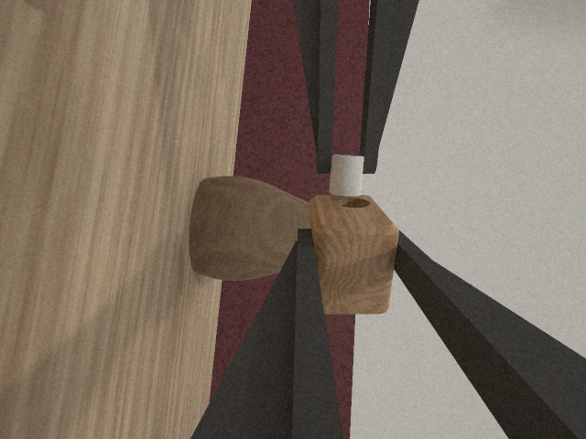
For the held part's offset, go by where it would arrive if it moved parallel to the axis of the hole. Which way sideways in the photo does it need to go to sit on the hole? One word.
right

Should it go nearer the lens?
Yes

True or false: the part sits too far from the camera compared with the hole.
True

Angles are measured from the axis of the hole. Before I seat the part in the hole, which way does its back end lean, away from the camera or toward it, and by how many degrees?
Away from the camera, by 6 degrees.

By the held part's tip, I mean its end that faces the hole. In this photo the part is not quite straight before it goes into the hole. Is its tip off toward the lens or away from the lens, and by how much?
Toward the lens, 6°
